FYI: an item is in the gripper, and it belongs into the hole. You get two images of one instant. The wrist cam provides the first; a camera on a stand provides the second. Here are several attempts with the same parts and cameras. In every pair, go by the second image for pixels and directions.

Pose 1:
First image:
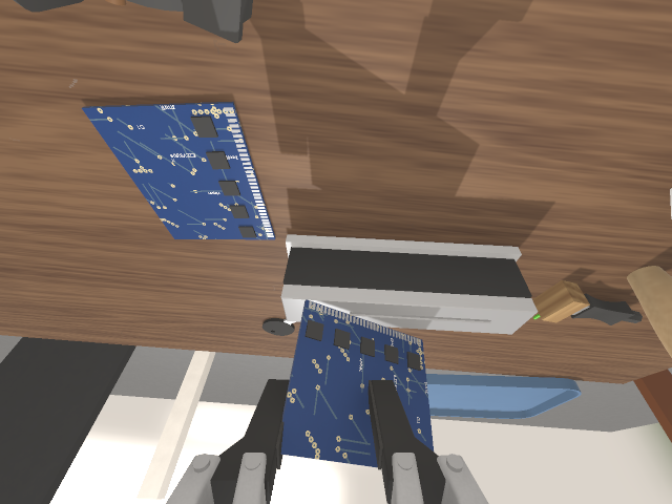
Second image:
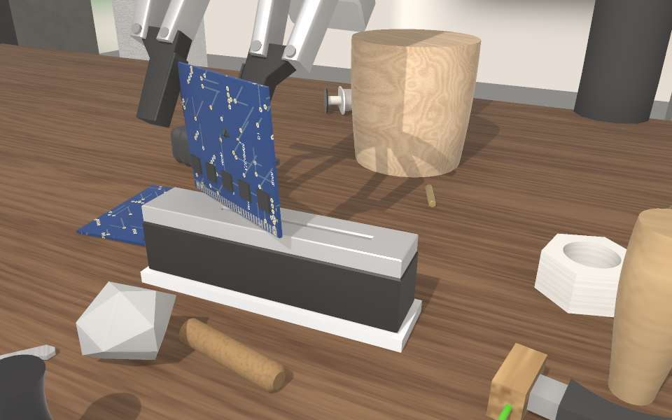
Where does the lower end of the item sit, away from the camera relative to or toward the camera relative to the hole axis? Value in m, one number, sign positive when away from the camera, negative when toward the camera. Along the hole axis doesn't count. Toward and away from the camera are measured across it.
0.0106
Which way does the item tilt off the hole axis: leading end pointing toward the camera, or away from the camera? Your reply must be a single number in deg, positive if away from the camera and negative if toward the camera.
1
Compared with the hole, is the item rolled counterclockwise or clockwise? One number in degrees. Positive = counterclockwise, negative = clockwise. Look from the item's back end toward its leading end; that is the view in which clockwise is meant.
-27
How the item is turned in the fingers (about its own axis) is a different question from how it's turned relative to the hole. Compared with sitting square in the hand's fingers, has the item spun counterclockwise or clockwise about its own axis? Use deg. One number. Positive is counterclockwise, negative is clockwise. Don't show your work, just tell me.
-27
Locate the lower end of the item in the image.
[234, 210]
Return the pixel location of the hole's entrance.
[292, 222]

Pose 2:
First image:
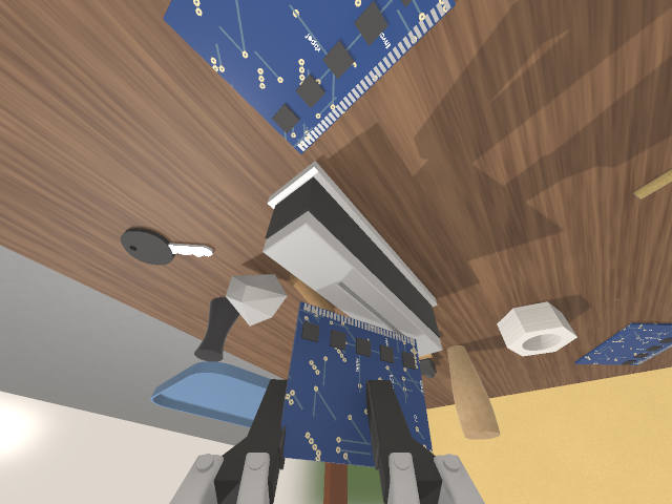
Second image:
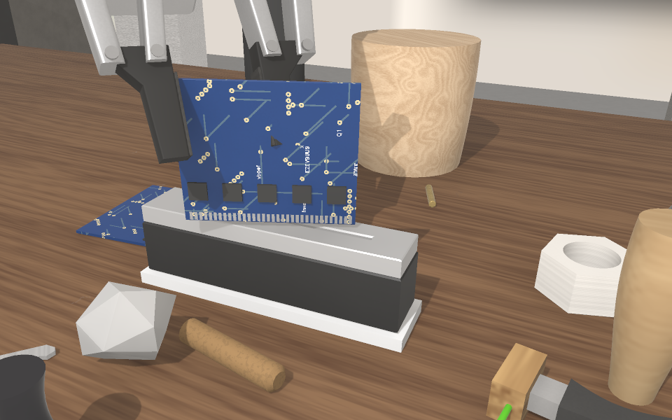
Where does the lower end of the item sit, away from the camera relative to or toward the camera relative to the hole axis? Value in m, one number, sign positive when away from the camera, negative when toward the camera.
-0.0037
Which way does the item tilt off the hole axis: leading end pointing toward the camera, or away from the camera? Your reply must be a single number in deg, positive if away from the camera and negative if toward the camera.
4
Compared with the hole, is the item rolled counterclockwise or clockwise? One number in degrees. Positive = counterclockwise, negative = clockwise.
22
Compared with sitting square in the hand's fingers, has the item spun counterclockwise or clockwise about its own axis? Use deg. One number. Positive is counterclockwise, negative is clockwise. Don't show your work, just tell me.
-29
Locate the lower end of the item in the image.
[270, 221]
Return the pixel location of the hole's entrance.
[292, 222]
